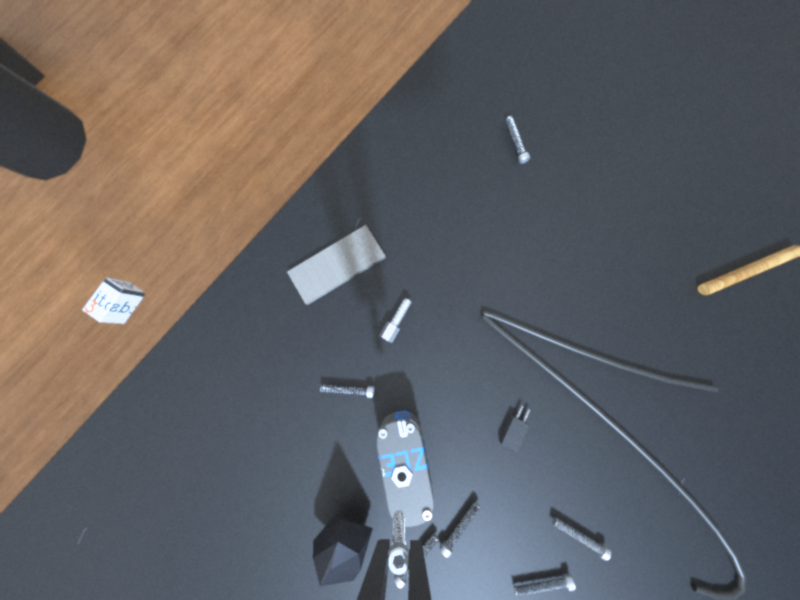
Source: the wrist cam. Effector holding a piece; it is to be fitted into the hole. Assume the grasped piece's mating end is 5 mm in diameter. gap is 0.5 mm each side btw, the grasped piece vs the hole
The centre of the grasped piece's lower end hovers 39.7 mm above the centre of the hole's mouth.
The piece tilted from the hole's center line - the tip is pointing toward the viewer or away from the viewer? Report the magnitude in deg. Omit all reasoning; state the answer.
away, 8°
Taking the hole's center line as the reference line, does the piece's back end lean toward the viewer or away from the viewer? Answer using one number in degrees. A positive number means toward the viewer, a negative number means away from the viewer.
8
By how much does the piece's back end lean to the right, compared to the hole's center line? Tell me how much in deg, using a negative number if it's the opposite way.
2
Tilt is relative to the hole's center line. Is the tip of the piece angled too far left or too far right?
Too far left
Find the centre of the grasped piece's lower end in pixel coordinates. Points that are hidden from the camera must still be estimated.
(398, 515)
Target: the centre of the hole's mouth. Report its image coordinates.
(401, 476)
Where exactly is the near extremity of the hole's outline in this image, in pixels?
(402, 471)
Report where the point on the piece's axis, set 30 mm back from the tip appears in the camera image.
(398, 551)
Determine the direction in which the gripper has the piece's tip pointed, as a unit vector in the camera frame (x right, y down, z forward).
[-0.02, 0.26, 0.97]
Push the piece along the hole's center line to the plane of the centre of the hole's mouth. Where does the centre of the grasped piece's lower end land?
(401, 477)
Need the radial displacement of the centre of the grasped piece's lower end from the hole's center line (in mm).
0 mm
